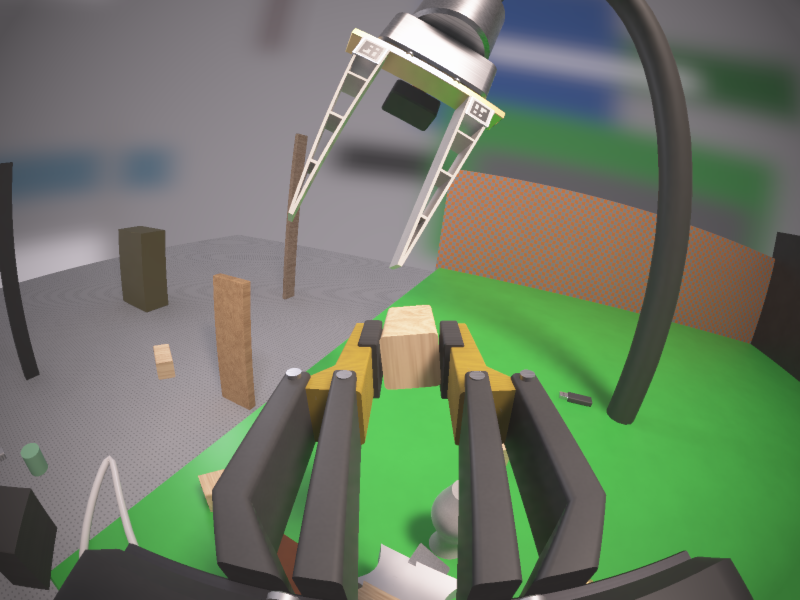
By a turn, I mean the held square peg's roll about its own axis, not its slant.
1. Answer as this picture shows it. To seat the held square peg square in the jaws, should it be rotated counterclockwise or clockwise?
clockwise

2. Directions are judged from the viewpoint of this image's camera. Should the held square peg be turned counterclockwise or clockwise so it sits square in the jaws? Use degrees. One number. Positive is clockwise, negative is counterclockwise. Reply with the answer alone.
5
